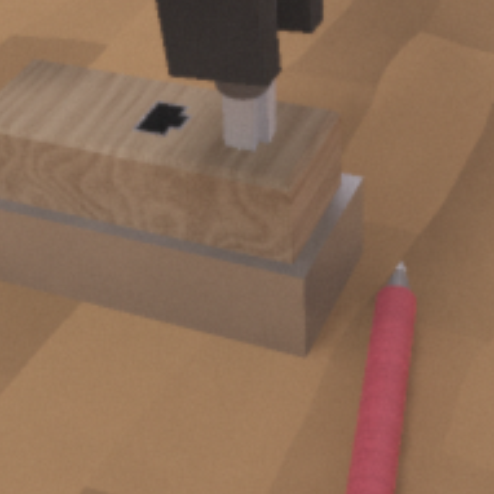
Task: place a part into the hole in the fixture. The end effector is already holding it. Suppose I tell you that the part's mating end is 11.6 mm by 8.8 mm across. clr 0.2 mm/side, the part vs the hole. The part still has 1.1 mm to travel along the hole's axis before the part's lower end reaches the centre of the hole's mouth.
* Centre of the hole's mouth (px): [161, 118]
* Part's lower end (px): [248, 131]
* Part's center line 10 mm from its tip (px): [246, 96]
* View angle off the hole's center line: 58.4°
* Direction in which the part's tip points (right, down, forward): [0.07, 0.79, 0.61]
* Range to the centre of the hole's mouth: 30.9 cm
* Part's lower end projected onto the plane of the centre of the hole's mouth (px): [248, 136]

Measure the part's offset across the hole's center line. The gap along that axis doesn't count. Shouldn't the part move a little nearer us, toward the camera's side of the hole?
No

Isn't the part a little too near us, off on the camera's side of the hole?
Yes

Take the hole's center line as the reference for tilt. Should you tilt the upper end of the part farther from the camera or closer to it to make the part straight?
farther

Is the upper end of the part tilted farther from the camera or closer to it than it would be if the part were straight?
closer
